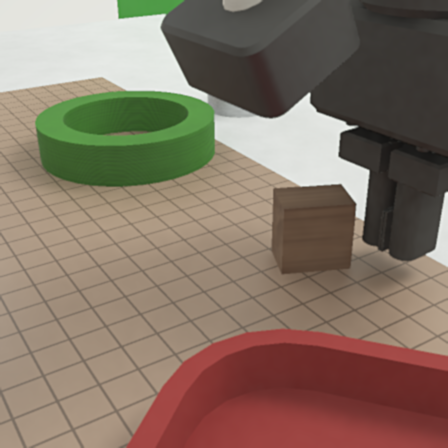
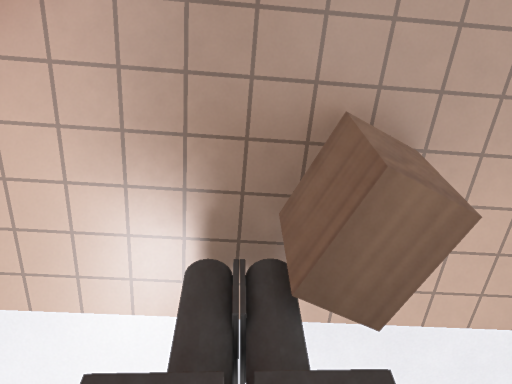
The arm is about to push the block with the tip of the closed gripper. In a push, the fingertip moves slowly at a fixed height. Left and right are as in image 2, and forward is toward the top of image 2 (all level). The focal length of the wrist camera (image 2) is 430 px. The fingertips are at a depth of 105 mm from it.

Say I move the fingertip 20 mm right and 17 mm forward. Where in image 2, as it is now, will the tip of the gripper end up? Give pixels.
[323, 238]

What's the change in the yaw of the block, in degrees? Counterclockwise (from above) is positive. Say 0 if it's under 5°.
0
